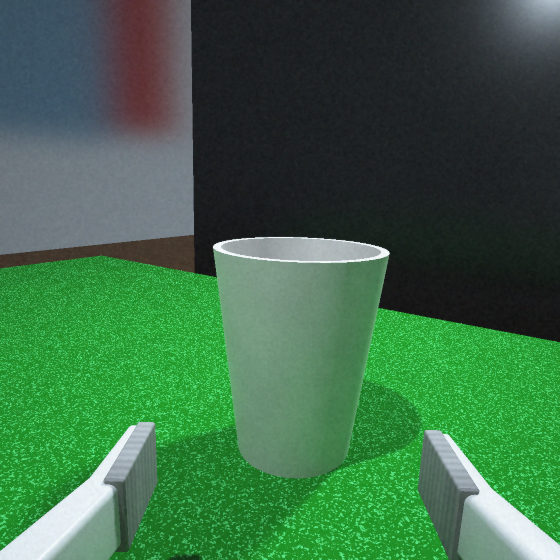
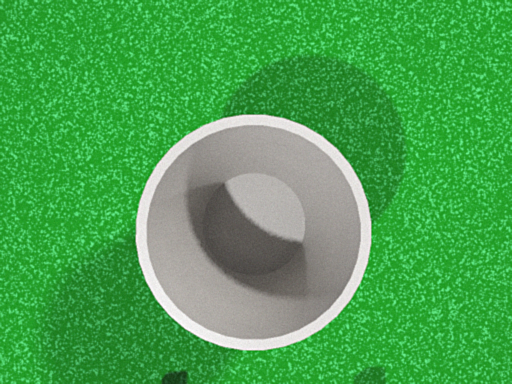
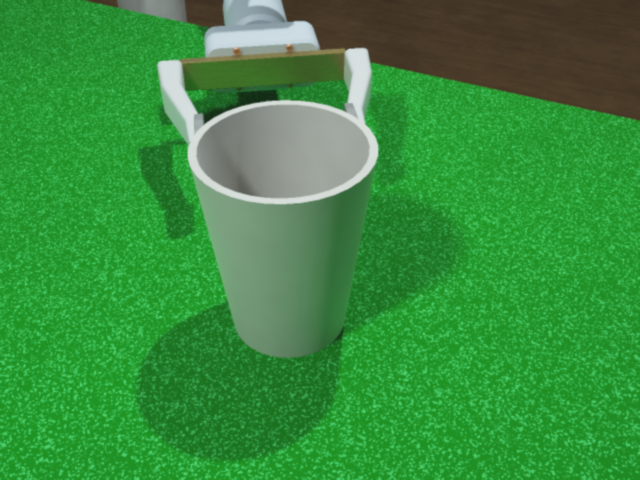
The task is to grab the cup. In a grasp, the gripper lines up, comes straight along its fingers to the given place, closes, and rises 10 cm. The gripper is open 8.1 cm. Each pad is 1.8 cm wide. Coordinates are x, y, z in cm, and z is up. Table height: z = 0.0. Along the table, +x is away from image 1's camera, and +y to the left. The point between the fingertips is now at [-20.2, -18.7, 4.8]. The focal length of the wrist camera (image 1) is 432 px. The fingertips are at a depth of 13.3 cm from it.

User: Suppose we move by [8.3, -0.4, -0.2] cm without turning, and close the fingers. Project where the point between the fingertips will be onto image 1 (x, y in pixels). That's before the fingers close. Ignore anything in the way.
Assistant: [292, 356]

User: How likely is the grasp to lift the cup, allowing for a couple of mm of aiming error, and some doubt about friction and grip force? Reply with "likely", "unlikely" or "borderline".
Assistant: likely

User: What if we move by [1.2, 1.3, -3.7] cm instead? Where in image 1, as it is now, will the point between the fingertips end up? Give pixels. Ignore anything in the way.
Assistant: [248, 529]

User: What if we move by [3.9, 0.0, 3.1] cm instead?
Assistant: [289, 322]

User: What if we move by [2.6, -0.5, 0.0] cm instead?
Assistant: [301, 413]

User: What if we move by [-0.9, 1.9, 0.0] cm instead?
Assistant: [222, 475]

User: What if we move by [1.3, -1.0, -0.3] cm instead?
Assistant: [316, 441]

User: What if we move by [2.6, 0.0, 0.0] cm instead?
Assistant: [287, 412]

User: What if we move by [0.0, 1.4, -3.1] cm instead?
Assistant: [241, 541]
